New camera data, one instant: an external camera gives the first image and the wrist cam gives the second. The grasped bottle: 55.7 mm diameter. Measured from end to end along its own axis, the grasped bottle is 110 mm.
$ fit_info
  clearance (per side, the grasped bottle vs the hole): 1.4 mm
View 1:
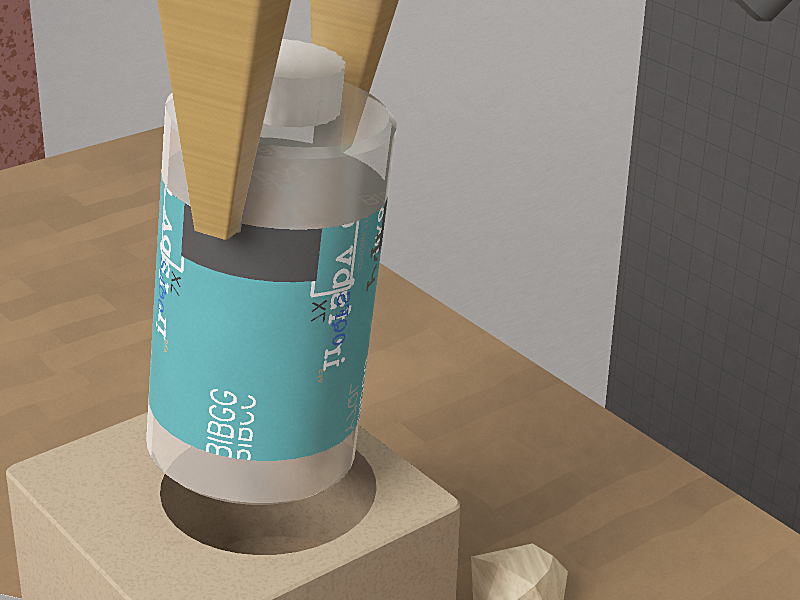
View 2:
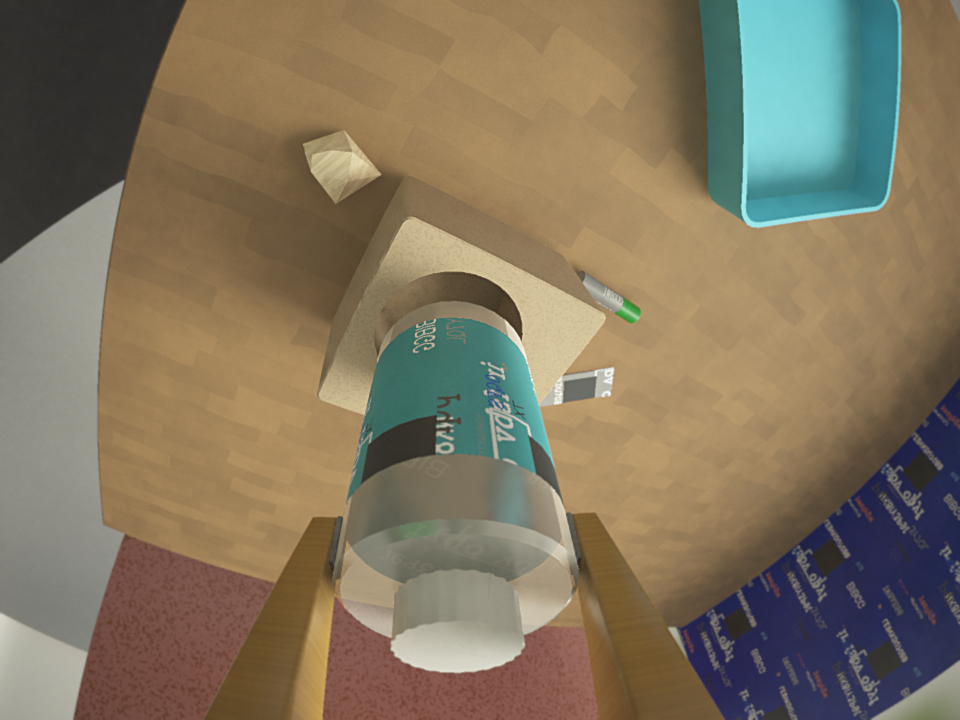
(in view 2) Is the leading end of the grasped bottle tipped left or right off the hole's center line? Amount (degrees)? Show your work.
Leading end at (451, 366)
50 mm back along its center line: (453, 457)
If it were straight, that would be at (467, 465)
The difference has a component of 12.7 px left
At about 3.38 px/mm, that's 12.7 / 3.38 = 3.8 mm
Its back end leans asin(3.8 / 50) = 4° that way, so its leading end points right
Final answer: right, 4°
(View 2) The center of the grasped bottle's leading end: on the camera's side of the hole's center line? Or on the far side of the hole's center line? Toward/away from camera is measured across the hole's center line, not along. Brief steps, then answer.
View 2: leading end at (451, 366), hole at (449, 339)
View 1: leading end at (250, 449), hole at (268, 486)
Let g be the gap along the axis, d the offset away from view 2's camera, and s the offset to the right in view 2
s ≈ -0.6 mm
In view 2 it looks 10.2 mm out along the axis: 0.55 g + 0.83 d = 10.2
In view 1 it looks 10.0 mm out along the axis: 0.8 g + 0.21 d - 0.56 s = 10.0
Solving: g = 10.7 mm, d = 5.2 mm
Final answer: far side
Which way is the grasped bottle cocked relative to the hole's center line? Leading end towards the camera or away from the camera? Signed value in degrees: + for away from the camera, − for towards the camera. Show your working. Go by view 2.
If it were straight, the grasped bottle would be seen about 37° from end-on
It's seen about 32° from end-on
Its back end leans 37 - 32 = 5° towards the camera, so its leading end points away from the camera
Final answer: 5
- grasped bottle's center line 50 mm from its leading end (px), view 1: (266, 283)
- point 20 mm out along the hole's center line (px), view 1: (267, 425)
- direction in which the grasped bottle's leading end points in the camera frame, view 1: [-0.12, 0.88, 0.45]
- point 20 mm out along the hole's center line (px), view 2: (454, 370)
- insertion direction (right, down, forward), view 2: [-0.13, -0.59, 0.80]
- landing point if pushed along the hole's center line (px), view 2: (449, 349)
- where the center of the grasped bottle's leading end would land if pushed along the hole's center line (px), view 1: (252, 481)
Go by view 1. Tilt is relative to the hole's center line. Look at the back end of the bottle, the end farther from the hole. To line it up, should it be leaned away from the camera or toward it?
Toward it
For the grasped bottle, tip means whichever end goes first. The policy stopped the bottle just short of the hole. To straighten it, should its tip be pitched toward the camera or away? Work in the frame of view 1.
Its tip should be pitched away from the camera.
